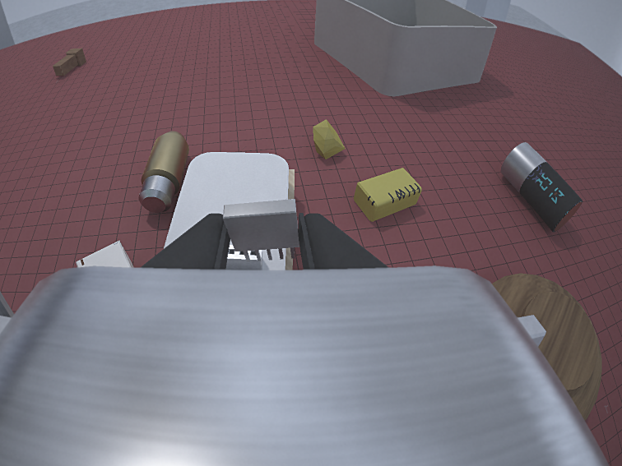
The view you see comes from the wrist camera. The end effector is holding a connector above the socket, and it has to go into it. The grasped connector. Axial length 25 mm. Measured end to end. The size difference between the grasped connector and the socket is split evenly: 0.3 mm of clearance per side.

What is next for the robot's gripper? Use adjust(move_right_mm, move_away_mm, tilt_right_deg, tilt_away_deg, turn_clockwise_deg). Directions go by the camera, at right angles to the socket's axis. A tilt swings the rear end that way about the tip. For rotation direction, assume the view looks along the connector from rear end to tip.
adjust(-12.0, 4.6, 7, 2, 4)
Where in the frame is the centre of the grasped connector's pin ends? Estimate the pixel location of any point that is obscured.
x=270, y=258
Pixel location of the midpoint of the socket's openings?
x=231, y=251
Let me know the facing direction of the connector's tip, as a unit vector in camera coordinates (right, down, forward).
[0.13, 0.61, 0.78]
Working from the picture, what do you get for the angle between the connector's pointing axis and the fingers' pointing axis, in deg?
65
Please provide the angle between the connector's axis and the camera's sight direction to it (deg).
31
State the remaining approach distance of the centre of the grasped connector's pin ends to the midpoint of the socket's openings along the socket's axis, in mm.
1 mm
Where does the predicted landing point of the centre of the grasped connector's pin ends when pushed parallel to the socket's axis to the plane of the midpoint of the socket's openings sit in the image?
x=270, y=260
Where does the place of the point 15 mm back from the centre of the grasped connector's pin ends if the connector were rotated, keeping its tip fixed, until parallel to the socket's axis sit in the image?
x=270, y=229
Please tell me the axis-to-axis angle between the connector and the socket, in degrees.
7
